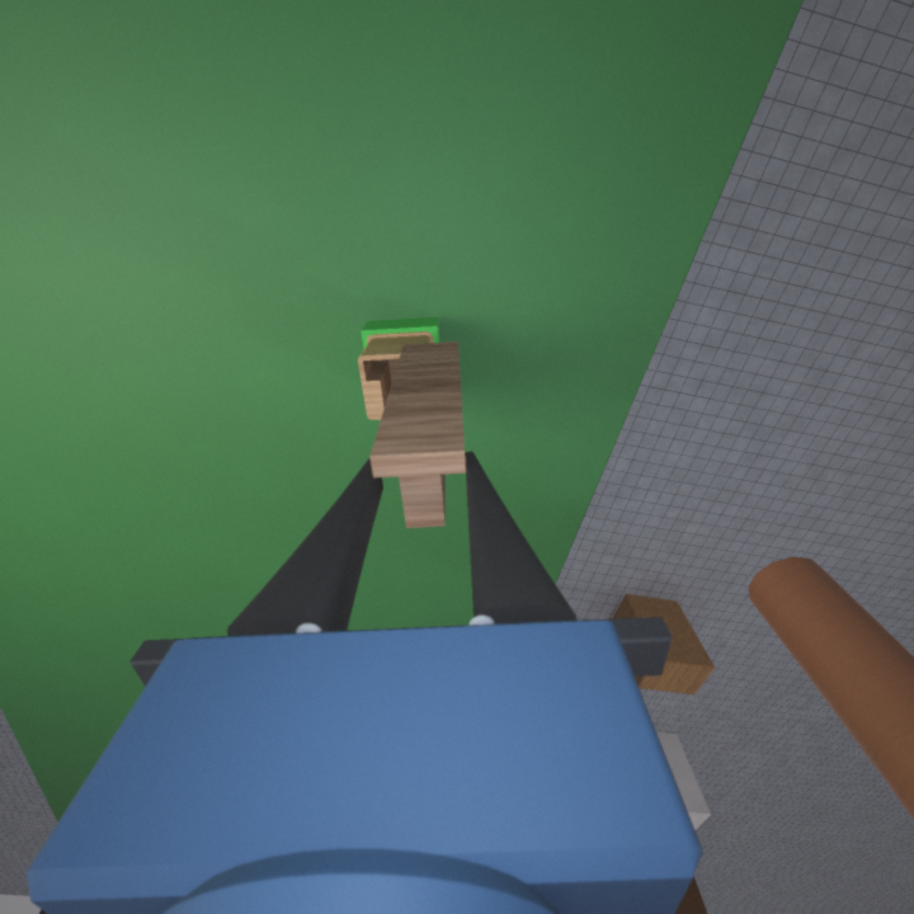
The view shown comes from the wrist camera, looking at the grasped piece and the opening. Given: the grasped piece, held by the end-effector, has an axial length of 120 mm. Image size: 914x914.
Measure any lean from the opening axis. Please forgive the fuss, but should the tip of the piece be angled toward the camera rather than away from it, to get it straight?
No
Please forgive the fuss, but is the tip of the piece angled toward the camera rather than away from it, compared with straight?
Yes
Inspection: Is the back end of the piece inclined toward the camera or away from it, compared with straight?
The back end is inclined 2° away from the camera.
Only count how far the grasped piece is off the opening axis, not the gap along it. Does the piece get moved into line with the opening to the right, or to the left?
left
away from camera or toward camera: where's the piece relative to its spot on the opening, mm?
toward camera, 19.1 mm
